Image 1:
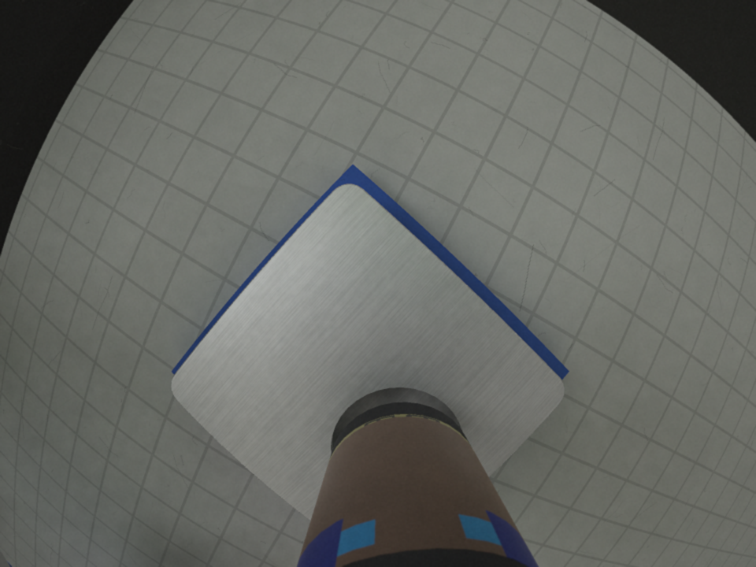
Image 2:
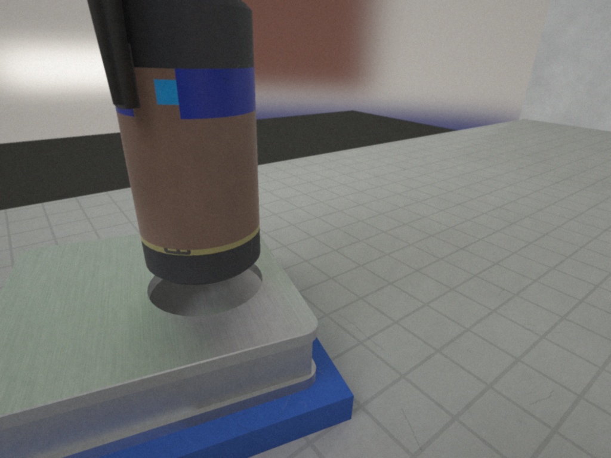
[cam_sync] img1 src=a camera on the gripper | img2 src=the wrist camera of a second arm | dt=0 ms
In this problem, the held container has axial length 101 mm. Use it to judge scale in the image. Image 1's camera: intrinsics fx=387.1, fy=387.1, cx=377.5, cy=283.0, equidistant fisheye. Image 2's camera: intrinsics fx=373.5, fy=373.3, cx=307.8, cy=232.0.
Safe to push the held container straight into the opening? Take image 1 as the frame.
Yes. It's lined up and straight, so push it straight in.
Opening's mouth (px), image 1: (397, 450)
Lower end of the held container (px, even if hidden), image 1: (401, 465)
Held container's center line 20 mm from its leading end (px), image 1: (404, 497)
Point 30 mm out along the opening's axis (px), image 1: (402, 494)
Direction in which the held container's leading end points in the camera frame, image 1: [0.01, 0.01, 1.00]
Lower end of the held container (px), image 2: (205, 256)
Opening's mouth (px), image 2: (206, 280)
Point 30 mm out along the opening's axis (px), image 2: (199, 214)
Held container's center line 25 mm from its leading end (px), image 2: (199, 199)
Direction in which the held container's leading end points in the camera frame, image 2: [-0.03, 0.90, 0.44]
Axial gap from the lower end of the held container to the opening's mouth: 11.3 mm
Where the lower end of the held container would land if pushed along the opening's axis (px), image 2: (208, 280)
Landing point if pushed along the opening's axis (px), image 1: (399, 451)
